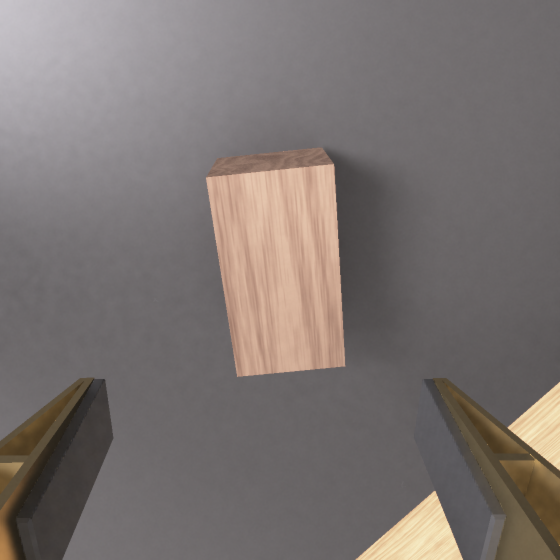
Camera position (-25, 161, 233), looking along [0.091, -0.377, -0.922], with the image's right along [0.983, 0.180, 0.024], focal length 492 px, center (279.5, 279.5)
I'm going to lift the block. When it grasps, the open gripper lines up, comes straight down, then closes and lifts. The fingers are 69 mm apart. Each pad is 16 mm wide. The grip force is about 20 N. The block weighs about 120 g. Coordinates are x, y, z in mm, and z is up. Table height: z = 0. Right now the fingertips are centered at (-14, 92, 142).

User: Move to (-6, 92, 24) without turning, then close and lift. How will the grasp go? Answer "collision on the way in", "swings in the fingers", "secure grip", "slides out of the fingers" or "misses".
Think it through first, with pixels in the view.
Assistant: Open fingertips: (205, 244) and (359, 245)
Their height above the table: 24 mm
Way in: clear.
The fingers overlap it by 22 mm from their tips.
Width at the pads: 50 mm
Once gripped, the pads press on it about 5° from head-on.
Weight: about 120 g
Center of mass: (280, 260), 8 mm horizontally from the middle of where it's gripped
The pads can hold that.
Answer: secure grip
